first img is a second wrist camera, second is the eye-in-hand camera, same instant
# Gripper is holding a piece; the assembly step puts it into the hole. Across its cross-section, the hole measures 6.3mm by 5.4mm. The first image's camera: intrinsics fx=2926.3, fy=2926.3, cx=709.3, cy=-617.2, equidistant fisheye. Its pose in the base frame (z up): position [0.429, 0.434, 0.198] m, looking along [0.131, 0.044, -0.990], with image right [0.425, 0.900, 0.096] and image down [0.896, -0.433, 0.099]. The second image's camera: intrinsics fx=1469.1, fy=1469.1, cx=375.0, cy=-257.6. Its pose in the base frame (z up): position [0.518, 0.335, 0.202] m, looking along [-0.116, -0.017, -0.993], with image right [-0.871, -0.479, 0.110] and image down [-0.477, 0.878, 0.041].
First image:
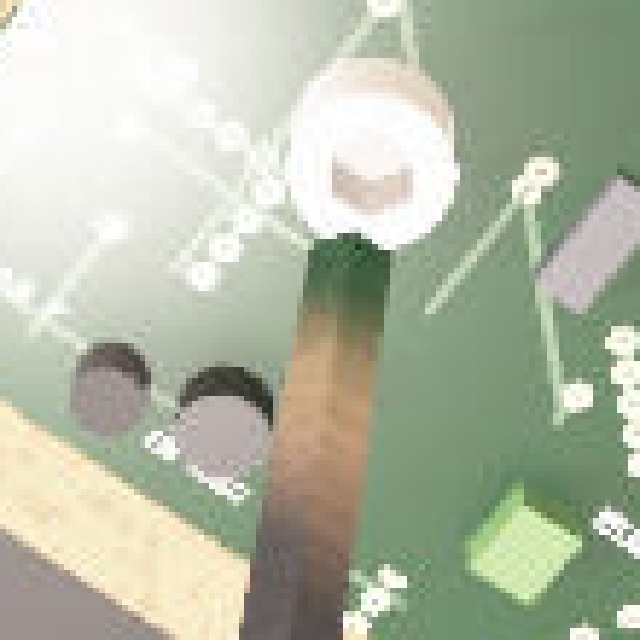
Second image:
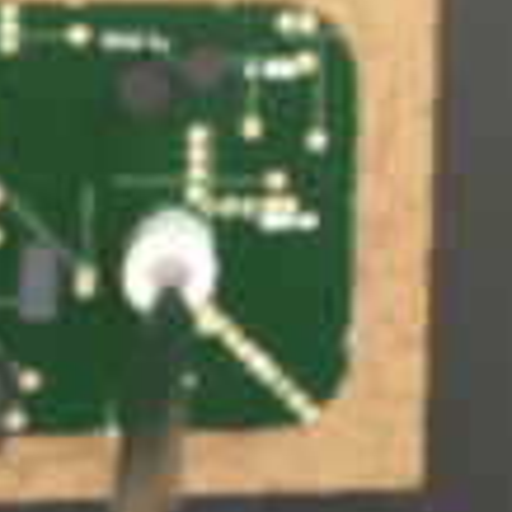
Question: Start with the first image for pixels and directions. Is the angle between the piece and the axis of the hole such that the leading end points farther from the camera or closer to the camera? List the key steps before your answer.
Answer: Leading end at [349, 265]
30 mm back along its center line: [304, 546]
If it were straight, that would be at [338, 496]
The difference has a component of 53.9 px farther from the camera
At about 17.37 px/mm, that's 53.9 / 17.37 = 3.1 mm
Its back end leans asin(3.1 / 30) = 6° that way, so its leading end points closer to the camera
Answer: closer

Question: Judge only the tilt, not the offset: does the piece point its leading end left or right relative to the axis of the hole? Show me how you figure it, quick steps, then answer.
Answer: Leading end at [349, 265]
30 mm back along its center line: [304, 546]
If it were straight, that would be at [338, 496]
The difference has a component of 32.1 px left
At about 20.15 px/mm, that's 32.1 / 20.15 = 1.6 mm
Its back end leans asin(1.6 / 30) = 3° that way, so its leading end points right
Answer: right

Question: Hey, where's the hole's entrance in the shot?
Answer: [371, 174]

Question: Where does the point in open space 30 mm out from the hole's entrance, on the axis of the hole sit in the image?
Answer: [364, 374]

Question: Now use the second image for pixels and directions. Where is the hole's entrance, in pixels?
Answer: [168, 276]

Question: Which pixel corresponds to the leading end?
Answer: [169, 308]

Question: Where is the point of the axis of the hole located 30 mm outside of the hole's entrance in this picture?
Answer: [160, 395]

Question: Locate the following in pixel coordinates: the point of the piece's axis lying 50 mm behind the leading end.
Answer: [144, 500]

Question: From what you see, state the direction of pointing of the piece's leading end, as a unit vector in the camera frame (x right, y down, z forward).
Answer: [-0.10, 0.08, 0.99]

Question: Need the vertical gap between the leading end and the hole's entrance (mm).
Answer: 12.5 mm

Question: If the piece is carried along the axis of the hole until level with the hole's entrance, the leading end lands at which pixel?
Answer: [172, 264]

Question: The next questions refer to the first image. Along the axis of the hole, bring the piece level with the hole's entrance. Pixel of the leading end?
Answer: [353, 188]
